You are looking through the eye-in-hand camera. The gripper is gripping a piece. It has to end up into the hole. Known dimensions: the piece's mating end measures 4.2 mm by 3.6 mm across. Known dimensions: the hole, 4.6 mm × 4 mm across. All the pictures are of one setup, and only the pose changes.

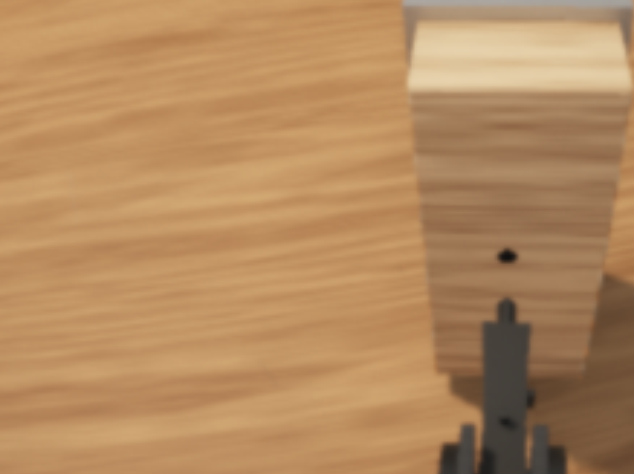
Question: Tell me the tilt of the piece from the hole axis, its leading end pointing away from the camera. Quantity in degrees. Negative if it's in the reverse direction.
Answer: 0
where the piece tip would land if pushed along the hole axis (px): (507, 256)
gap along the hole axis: 11.3 mm

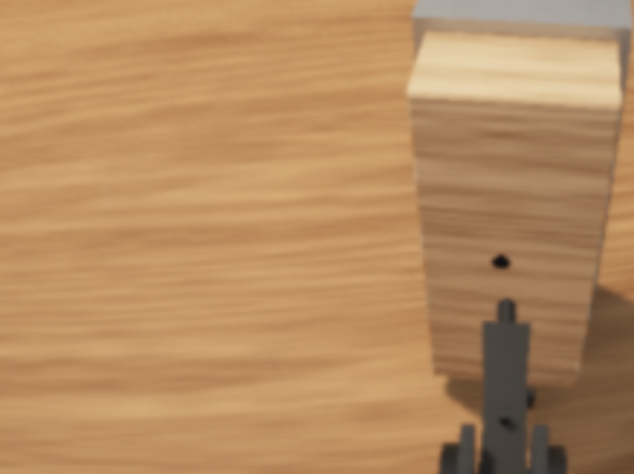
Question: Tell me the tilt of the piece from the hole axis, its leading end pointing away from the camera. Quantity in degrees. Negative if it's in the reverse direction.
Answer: -1
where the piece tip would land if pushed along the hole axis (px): (513, 247)
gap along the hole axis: 13.7 mm

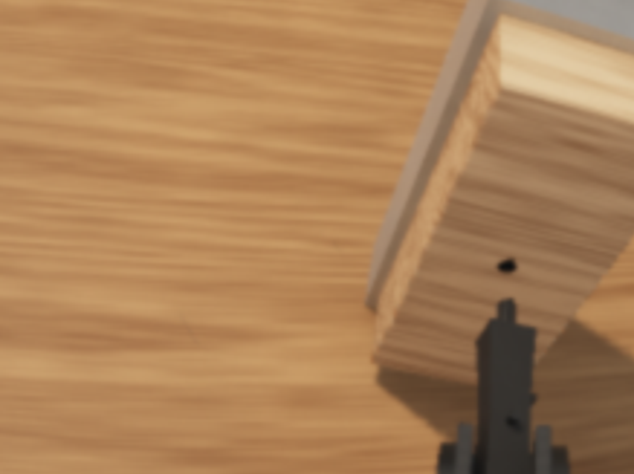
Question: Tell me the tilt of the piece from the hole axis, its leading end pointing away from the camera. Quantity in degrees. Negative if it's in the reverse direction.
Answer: 0
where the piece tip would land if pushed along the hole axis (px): (506, 266)
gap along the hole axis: 8.8 mm

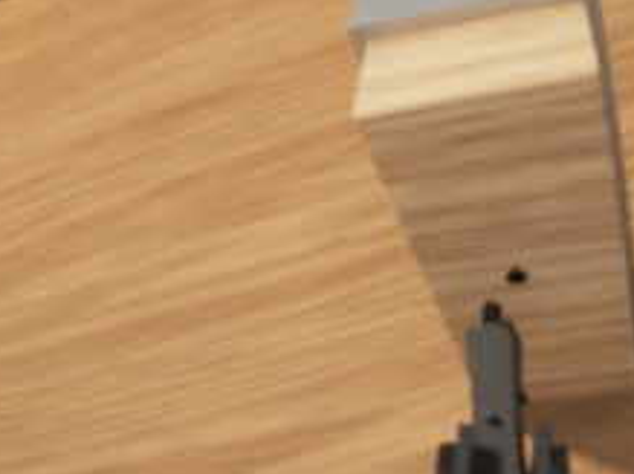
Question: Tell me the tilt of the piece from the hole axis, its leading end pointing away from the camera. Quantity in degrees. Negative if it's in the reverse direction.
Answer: +1
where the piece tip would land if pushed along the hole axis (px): (492, 306)
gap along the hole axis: 0.2 mm

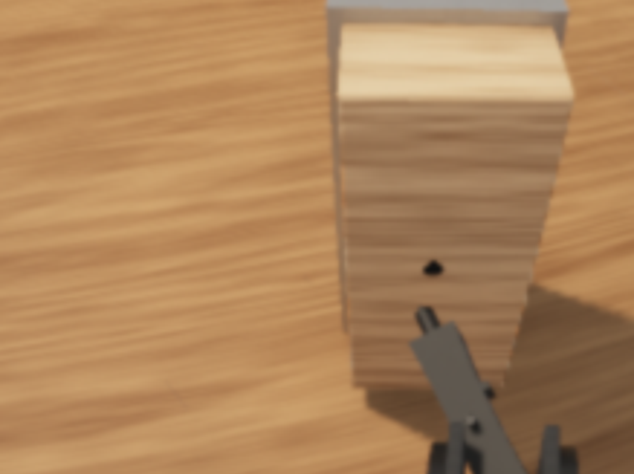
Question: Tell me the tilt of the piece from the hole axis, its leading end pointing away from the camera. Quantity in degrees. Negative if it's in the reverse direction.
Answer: -1
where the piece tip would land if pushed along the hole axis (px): (421, 277)
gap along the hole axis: 7.9 mm

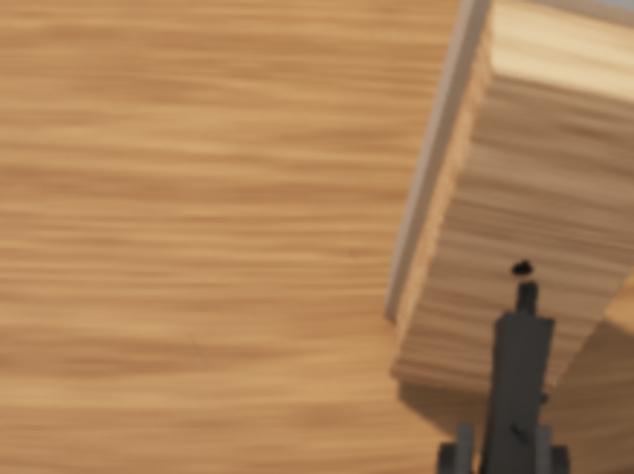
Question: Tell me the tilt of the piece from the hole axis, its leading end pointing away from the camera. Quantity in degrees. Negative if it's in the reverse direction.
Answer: -17
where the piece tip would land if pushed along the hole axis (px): (528, 268)
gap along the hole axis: 3.5 mm

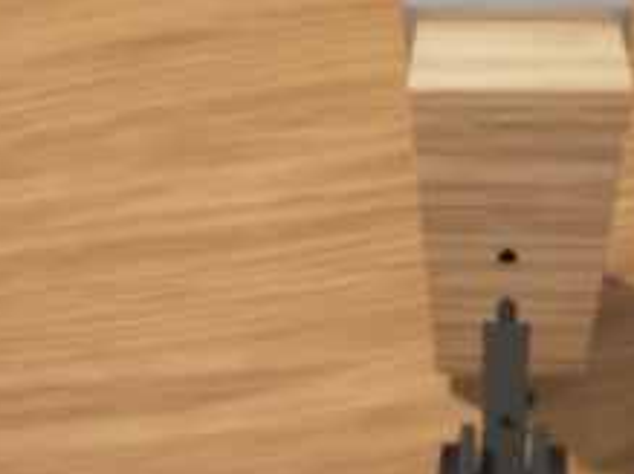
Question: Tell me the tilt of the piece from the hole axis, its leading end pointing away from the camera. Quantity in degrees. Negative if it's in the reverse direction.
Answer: 0
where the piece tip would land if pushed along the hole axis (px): (507, 257)
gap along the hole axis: 11.1 mm

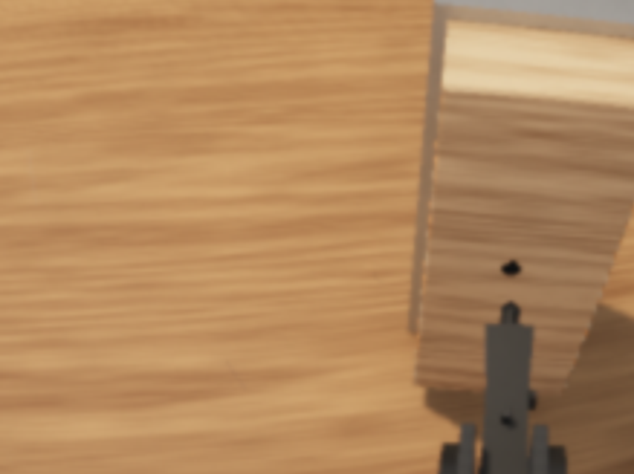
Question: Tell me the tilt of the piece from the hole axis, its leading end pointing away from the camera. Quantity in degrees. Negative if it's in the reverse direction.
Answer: +1
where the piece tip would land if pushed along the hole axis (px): (510, 276)
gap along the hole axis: 7.7 mm
